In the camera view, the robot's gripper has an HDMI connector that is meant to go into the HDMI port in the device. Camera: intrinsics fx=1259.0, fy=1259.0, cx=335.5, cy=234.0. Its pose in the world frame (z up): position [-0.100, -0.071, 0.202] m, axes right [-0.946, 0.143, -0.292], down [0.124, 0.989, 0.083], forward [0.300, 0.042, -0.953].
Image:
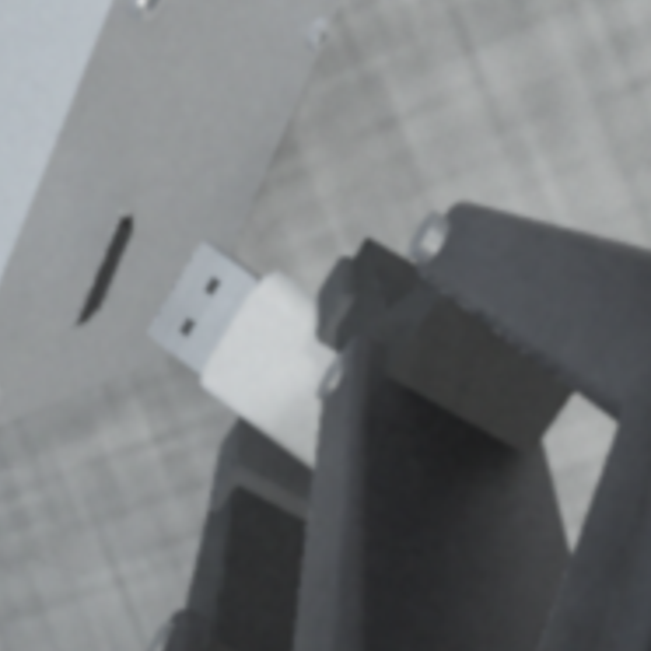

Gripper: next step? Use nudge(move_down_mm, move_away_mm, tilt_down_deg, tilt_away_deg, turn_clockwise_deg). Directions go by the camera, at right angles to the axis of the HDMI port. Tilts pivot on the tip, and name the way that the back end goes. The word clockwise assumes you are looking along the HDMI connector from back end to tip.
nudge(2.6, -5.6, -7, -2, 0)
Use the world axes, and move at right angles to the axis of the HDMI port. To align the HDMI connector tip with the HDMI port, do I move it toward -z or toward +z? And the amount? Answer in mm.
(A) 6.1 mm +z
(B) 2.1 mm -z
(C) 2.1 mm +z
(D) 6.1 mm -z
A
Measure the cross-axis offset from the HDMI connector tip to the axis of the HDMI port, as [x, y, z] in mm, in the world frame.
[0.4, 0.6, 6.1]
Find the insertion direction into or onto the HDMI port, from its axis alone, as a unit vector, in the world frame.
[0.83, -0.56, 0.00]
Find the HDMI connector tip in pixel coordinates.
(180, 284)
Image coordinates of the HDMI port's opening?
(107, 269)
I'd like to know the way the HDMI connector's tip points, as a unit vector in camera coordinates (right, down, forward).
[-0.80, -0.56, 0.20]
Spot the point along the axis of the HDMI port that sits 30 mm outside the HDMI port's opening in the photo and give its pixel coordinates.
(321, 387)
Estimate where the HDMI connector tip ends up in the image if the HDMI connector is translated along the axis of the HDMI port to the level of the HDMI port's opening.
(132, 258)
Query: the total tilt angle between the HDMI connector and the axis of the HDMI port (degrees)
7.5
